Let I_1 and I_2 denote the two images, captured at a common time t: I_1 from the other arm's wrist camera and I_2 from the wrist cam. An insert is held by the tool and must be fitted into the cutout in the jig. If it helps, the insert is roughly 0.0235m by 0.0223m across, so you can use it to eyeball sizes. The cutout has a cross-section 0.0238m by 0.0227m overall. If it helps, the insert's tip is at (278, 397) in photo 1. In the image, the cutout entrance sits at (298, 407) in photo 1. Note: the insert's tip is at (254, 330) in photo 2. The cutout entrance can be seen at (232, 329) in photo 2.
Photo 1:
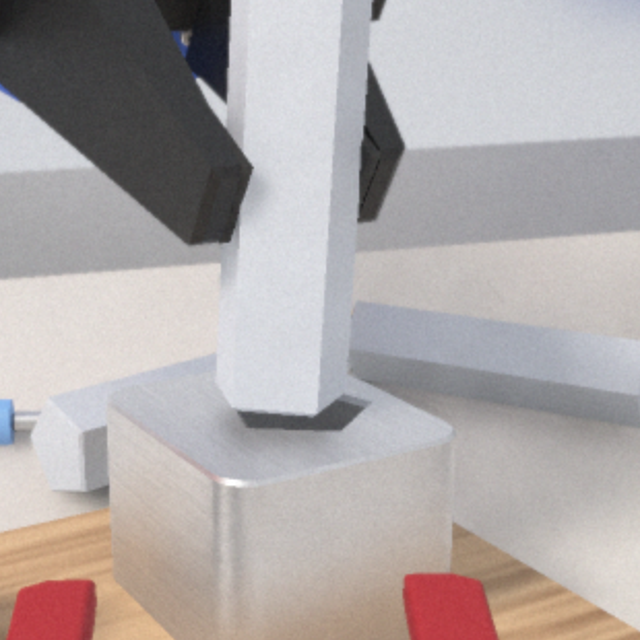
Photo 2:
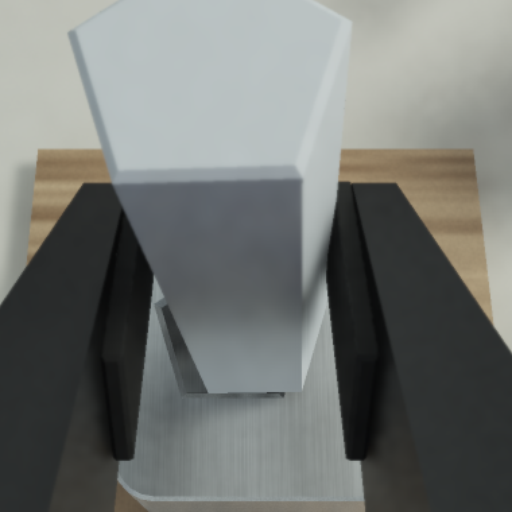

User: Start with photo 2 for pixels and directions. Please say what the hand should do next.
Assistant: Tilt the insert's tail end 3 degrees to the right, pivoting on its bottom. Shift the insert 4 mm to the left and 1 mm toward the top of the picture. Then guide it straight in.
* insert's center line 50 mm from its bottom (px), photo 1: (293, 114)
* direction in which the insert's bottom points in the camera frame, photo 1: [-0.04, 0.96, 0.26]
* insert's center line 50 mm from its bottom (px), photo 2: (234, 216)
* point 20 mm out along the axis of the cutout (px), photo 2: (231, 293)
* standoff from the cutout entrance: 2 mm
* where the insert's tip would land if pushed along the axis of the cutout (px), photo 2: (254, 334)
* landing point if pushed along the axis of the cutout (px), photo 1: (278, 409)
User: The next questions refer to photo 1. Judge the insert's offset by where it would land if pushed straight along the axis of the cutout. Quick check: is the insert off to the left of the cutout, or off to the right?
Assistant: It's off to the left.
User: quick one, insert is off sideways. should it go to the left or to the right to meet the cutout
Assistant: to the right
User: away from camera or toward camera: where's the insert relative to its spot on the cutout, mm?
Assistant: toward camera, 1 mm
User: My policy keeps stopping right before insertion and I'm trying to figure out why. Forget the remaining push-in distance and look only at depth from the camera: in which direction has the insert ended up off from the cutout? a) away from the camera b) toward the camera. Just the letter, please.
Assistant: b
